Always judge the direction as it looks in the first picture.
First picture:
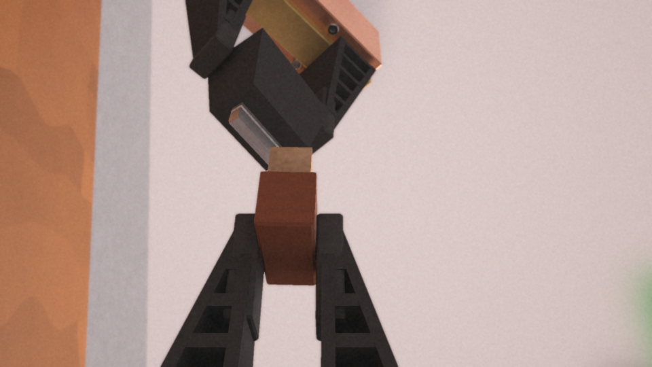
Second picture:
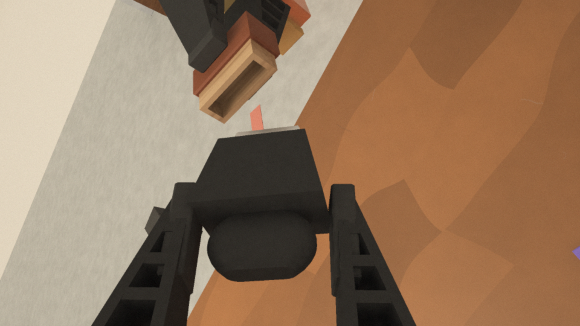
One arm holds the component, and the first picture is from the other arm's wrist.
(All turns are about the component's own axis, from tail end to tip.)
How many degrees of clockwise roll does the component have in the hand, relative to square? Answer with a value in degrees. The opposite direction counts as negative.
10.7
